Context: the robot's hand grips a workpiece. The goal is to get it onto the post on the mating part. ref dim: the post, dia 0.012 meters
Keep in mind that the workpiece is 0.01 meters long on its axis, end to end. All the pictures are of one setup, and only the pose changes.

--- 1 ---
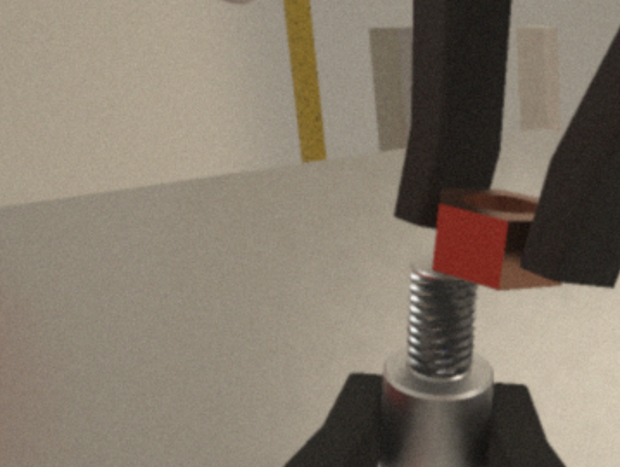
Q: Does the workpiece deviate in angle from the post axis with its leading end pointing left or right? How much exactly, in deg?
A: Left, 3 degrees
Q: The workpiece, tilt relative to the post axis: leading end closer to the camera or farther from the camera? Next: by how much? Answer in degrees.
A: Closer, 3 degrees

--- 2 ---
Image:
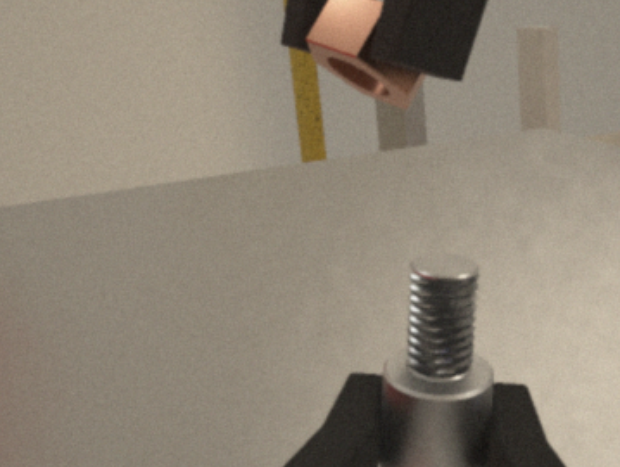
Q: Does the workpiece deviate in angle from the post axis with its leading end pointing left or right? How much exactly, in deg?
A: Left, 26 degrees
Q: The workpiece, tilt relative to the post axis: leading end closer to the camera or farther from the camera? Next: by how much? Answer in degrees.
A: Closer, 22 degrees

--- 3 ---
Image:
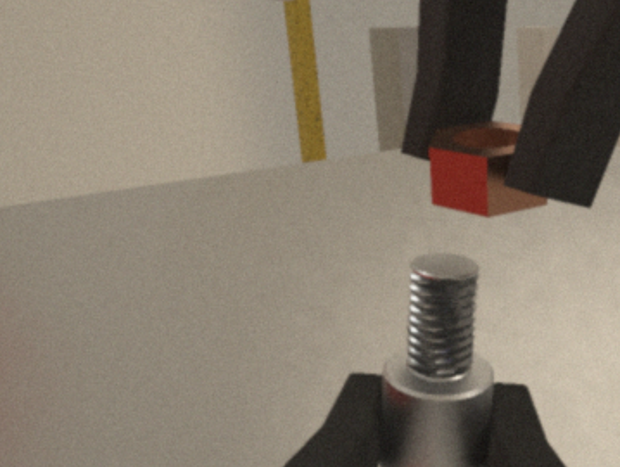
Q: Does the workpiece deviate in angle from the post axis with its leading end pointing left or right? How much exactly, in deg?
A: Right, 5 degrees
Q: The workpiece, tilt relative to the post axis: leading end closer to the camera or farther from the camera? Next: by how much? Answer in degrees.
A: Farther, 6 degrees

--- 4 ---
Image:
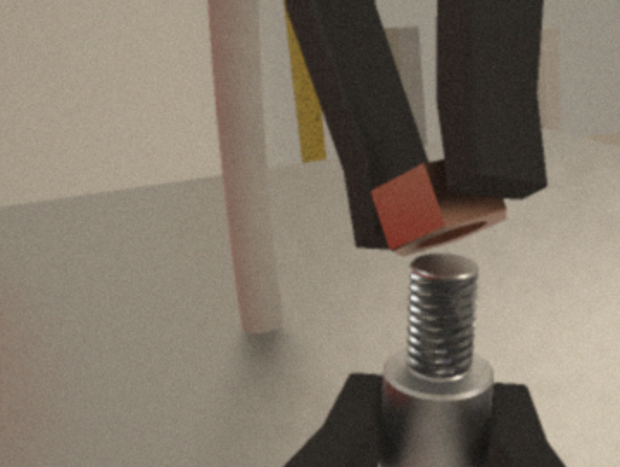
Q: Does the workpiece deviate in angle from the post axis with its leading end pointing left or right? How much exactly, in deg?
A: Right, 23 degrees
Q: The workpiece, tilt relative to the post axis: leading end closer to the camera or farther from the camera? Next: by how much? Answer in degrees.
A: Closer, 26 degrees

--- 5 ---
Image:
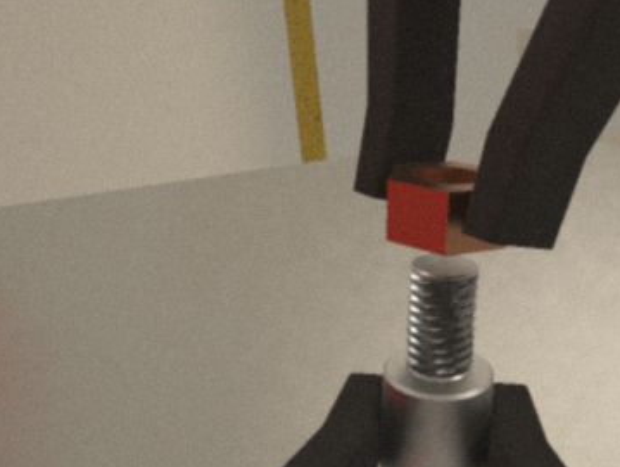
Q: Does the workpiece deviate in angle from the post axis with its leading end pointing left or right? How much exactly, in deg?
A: 0 degrees
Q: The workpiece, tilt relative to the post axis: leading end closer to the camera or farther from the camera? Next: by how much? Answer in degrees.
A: 0 degrees

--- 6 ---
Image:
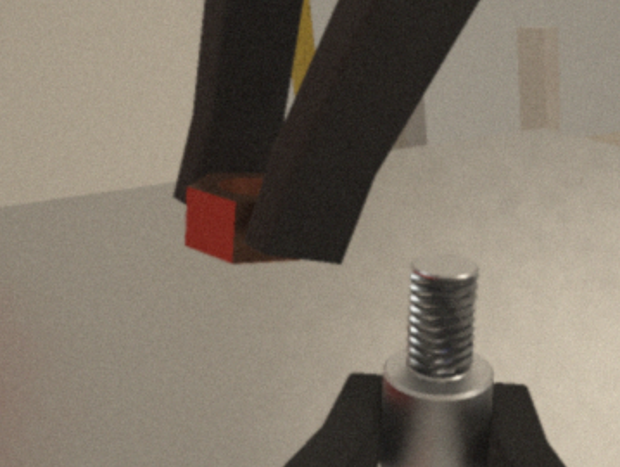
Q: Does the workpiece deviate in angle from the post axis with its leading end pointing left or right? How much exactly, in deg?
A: Left, 4 degrees
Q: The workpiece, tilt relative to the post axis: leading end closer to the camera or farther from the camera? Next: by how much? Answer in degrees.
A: Closer, 1 degree

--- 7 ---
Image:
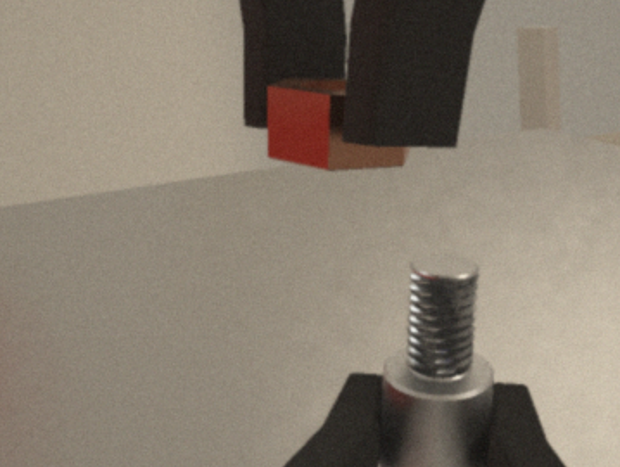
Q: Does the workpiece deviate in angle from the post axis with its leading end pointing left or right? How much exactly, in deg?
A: 0 degrees
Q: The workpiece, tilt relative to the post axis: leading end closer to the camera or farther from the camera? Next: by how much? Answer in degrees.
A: 0 degrees
